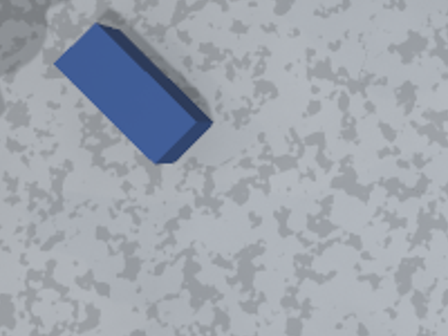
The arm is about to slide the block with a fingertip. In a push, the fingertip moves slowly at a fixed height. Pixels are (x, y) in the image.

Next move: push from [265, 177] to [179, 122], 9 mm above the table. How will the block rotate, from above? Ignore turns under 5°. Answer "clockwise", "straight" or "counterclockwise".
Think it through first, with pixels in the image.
In the image, it goes mostly left.
The center of mass is at [136, 94].
The push's line passes through the center of mass.
Pushing left, through the center of mass, slides it with almost no turn.
Answer: straight
